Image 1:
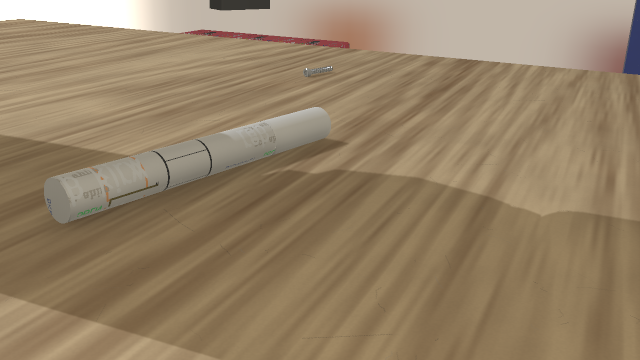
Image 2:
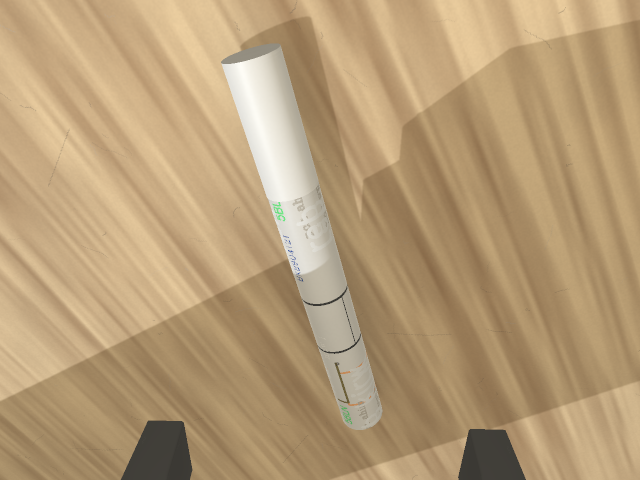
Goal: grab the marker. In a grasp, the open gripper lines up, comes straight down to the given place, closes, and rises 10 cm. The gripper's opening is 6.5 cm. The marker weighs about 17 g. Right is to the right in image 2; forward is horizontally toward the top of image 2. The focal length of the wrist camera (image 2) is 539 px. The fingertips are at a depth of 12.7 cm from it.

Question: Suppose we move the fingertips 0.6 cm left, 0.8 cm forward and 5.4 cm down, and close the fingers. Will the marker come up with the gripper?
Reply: No
